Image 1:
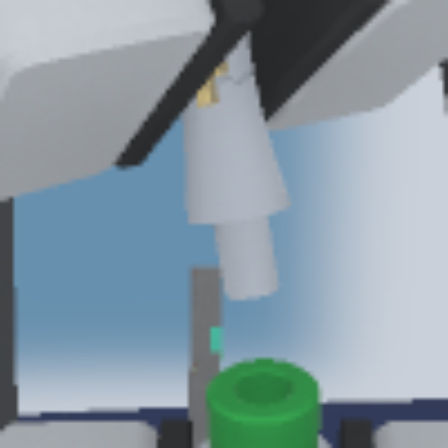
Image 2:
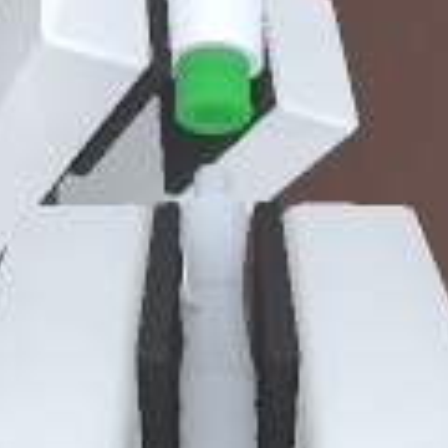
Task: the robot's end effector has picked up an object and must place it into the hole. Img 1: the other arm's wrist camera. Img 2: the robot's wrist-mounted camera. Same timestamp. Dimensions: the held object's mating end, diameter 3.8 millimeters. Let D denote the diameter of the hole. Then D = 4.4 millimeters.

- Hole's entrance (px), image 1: [263, 386]
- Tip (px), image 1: [252, 292]
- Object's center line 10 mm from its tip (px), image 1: [228, 155]
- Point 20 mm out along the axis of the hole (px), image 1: [257, 133]
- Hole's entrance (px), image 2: [213, 118]
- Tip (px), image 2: [212, 175]
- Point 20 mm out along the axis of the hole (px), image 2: [212, 290]
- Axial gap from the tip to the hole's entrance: 7.5 mm
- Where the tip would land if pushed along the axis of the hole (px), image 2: [212, 113]
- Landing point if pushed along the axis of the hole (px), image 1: [255, 379]
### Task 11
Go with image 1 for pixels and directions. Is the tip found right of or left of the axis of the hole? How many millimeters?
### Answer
Left, 0.6 mm
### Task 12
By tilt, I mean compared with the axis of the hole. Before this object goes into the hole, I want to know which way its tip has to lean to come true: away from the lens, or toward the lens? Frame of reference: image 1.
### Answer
Away from the lens
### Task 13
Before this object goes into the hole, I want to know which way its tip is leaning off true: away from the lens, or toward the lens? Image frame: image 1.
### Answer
Toward the lens
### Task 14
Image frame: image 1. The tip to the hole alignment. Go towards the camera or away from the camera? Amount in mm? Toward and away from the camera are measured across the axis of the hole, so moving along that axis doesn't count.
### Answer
Towards, 1.0 mm
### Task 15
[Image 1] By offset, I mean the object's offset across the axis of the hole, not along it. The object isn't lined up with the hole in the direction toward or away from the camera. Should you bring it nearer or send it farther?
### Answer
Nearer
